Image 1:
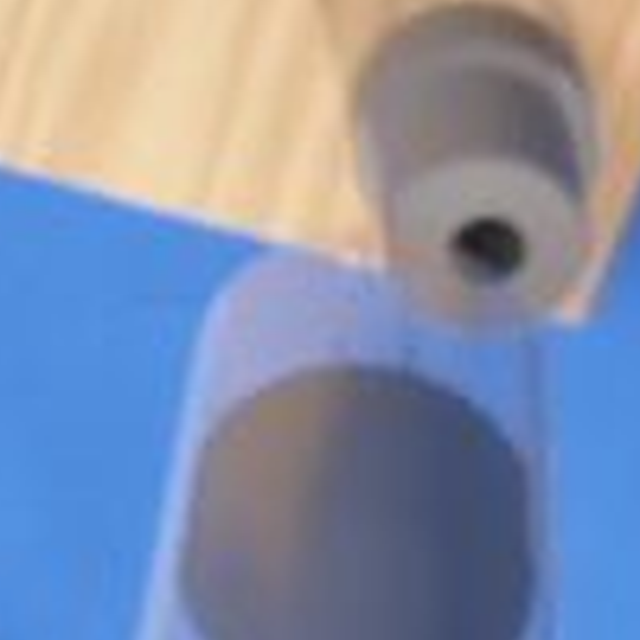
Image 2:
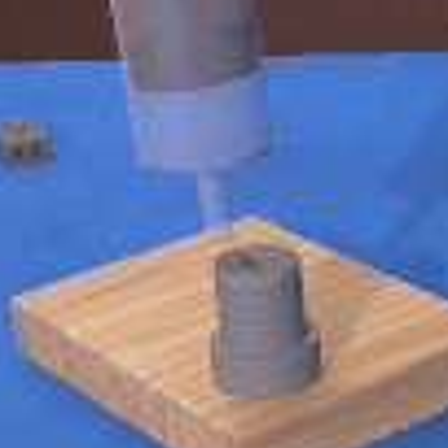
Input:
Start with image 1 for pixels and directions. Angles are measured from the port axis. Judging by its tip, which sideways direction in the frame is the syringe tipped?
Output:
Right

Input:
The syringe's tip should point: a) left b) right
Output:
a

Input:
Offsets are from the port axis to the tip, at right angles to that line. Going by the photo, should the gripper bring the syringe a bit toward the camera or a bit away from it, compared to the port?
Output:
A bit away from the camera, 1.5 mm.

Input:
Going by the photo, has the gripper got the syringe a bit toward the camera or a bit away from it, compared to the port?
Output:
A bit toward the camera, 1.5 mm.

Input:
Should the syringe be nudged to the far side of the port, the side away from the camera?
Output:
Yes

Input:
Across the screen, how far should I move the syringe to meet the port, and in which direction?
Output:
7.3 mm to the right

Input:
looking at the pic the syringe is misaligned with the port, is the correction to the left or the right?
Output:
to the right
